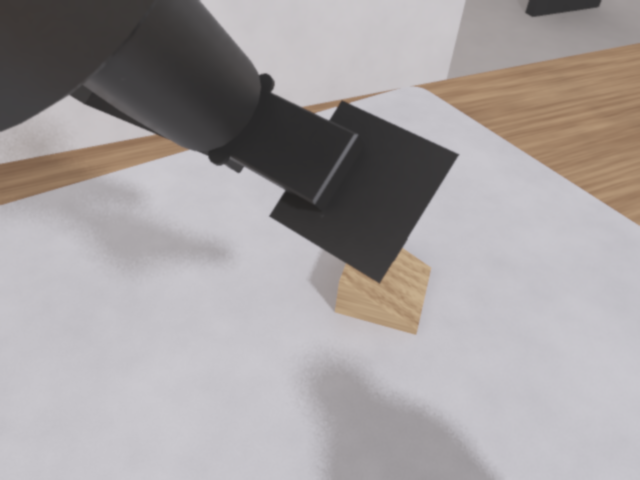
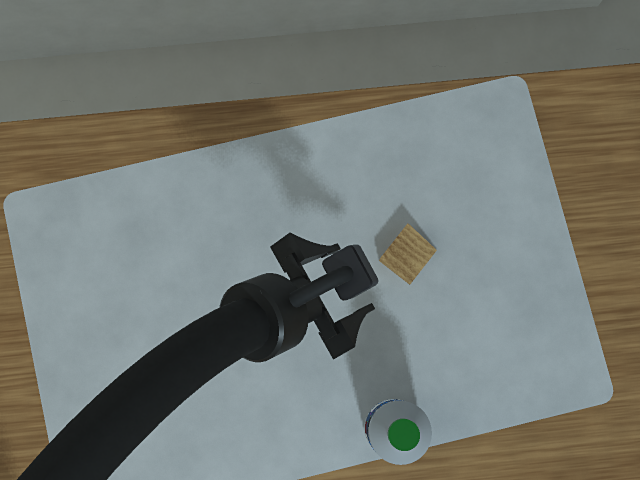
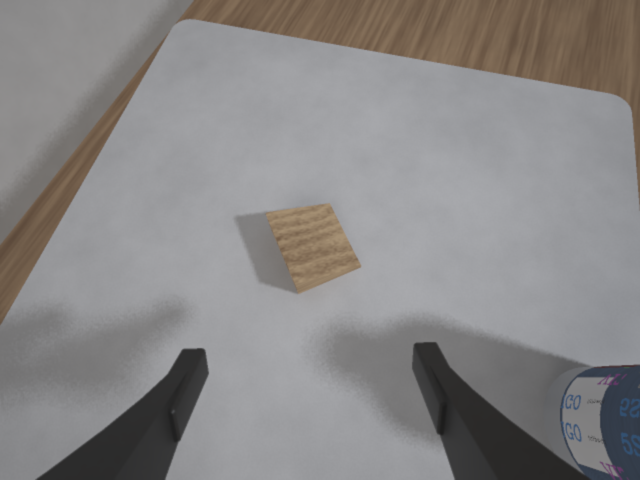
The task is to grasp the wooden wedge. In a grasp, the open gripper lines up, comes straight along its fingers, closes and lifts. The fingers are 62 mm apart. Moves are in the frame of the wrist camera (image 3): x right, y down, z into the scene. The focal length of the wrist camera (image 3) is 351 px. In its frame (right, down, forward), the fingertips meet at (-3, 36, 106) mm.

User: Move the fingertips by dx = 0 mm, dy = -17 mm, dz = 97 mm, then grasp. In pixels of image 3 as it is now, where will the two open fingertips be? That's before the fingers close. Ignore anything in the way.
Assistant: (261, 274) and (367, 271)

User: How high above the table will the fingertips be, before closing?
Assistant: 23 mm

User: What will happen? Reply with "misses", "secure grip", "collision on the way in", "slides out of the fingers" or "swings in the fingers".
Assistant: slides out of the fingers

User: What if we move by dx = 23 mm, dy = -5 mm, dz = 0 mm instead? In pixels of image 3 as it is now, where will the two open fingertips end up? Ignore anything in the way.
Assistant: (282, 345) and (487, 340)

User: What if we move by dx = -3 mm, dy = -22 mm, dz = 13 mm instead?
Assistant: (211, 282) and (393, 277)

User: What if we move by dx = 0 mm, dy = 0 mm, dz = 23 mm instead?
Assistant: (227, 339) and (395, 335)

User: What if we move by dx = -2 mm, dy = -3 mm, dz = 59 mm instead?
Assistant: (242, 311) and (374, 308)

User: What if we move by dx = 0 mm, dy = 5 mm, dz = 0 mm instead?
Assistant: (207, 376) and (412, 371)

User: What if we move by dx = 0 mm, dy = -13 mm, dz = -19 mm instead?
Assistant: (183, 335) and (432, 328)

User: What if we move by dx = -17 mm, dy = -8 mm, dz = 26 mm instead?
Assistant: (183, 316) and (348, 312)
